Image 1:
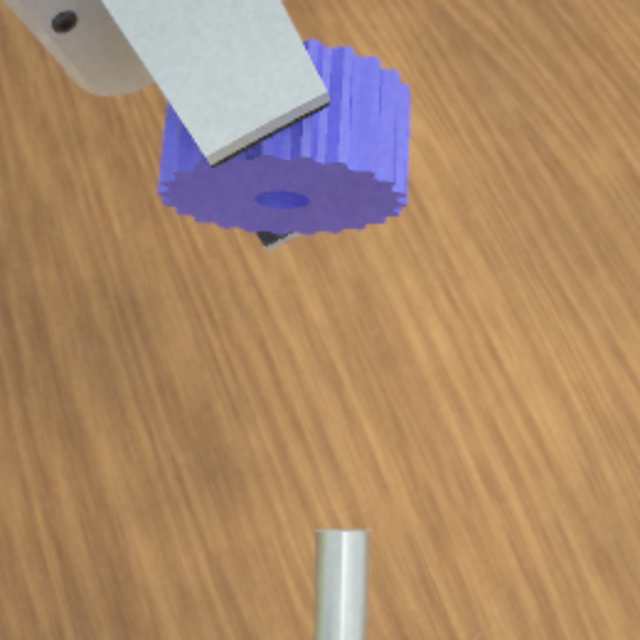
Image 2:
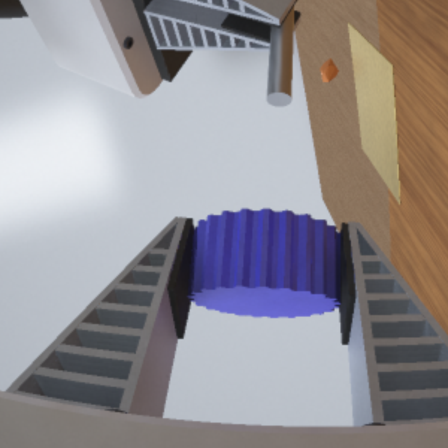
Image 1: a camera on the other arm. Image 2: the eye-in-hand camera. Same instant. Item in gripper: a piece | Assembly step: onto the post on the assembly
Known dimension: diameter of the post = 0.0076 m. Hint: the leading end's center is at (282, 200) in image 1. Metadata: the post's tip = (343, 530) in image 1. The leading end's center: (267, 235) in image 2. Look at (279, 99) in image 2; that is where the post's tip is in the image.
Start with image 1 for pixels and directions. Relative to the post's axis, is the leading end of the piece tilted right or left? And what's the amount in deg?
left, 1°
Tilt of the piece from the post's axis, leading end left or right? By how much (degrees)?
left, 1°
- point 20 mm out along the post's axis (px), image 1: (347, 383)
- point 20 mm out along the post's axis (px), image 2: (276, 159)
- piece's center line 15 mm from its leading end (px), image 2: (264, 297)
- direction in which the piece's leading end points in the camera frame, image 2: [0.03, -0.86, 0.51]
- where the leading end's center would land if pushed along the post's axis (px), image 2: (275, 79)
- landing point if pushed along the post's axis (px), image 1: (269, 528)
